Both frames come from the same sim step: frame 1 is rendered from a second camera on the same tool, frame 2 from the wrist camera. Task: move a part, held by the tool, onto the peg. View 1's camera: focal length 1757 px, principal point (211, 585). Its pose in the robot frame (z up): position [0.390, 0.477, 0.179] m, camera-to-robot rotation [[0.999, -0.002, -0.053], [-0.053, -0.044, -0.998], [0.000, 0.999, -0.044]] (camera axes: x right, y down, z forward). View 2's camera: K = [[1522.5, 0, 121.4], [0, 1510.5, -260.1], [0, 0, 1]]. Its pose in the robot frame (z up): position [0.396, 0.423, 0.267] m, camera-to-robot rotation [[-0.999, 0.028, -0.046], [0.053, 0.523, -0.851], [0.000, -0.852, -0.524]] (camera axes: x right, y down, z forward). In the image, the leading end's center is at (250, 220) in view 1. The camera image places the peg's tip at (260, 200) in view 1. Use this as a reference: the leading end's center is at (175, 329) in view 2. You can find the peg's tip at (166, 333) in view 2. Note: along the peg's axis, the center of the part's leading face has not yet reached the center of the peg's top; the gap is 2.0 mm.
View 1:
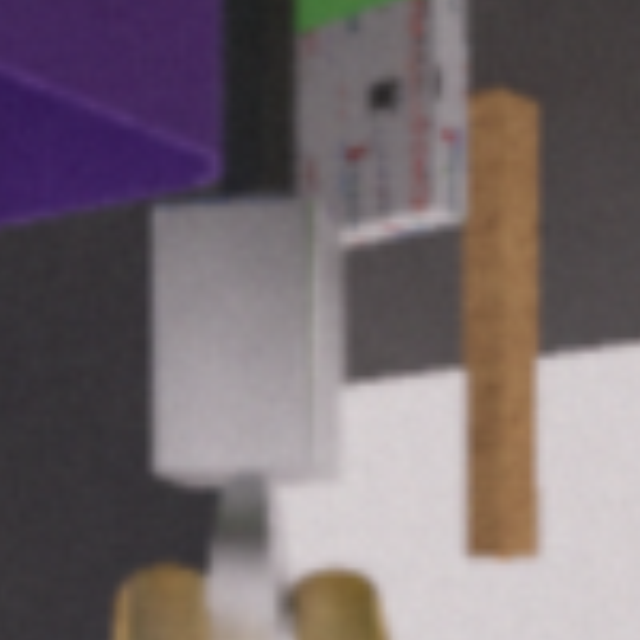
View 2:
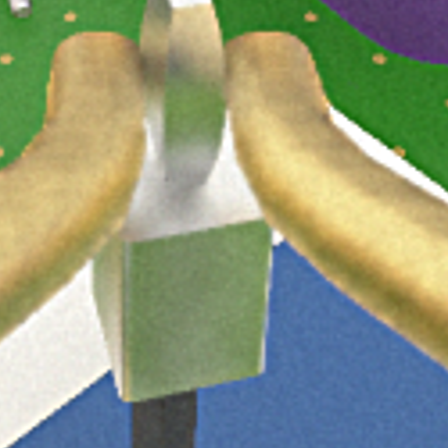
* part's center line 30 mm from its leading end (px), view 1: (251, 569)
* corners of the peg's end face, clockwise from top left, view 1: (218, 199), (264, 189), (301, 201), (256, 211)
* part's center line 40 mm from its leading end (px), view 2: (184, 18)
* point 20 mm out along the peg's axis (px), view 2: (169, 192)
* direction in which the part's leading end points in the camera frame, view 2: [0.00, 0.85, 0.52]
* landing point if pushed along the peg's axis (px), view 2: (174, 342)
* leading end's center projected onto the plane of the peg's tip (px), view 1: (250, 197)
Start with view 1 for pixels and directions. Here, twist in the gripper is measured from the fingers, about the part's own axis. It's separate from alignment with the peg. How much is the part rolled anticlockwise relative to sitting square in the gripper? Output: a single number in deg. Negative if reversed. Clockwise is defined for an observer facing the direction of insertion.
13.4
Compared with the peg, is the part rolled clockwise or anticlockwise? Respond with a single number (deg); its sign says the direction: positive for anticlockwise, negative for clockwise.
-27.5
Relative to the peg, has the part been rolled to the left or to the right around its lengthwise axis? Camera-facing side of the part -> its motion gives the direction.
right
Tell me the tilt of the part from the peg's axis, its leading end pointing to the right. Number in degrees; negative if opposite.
0.0
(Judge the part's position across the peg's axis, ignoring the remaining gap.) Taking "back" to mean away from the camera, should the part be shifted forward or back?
back
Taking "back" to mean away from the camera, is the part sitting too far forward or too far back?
too far forward
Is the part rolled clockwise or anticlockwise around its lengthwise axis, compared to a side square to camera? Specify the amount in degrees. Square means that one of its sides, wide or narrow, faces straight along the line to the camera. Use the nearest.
anticlockwise, 12.1°
